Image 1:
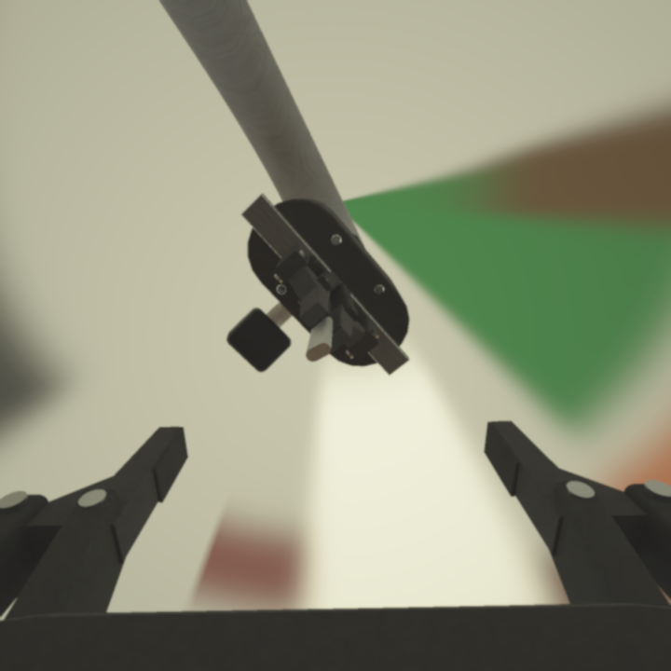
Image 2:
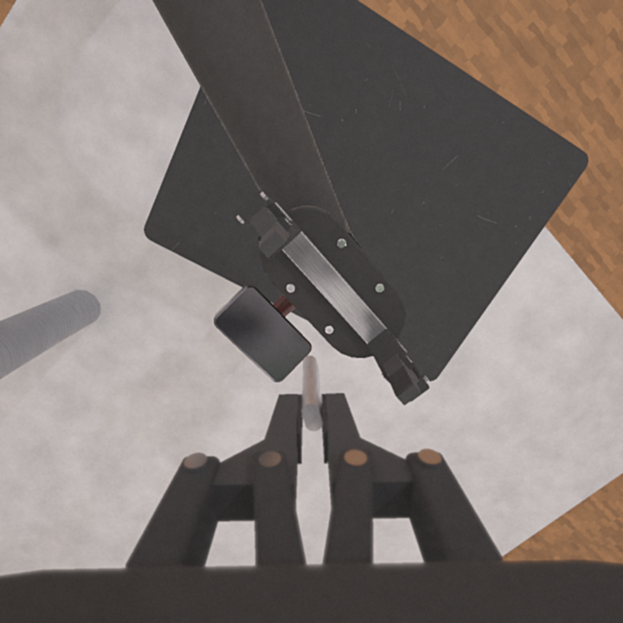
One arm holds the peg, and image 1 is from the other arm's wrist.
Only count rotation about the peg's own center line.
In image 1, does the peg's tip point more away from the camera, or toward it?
toward

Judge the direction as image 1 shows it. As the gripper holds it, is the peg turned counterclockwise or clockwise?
clockwise

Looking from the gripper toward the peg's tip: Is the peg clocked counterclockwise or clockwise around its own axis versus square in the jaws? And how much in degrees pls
12 degrees counterclockwise

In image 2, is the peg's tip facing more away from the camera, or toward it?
away

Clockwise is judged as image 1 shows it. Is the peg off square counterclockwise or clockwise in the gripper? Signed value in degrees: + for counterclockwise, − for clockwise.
-12

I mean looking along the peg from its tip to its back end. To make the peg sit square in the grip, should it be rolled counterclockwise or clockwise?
counterclockwise
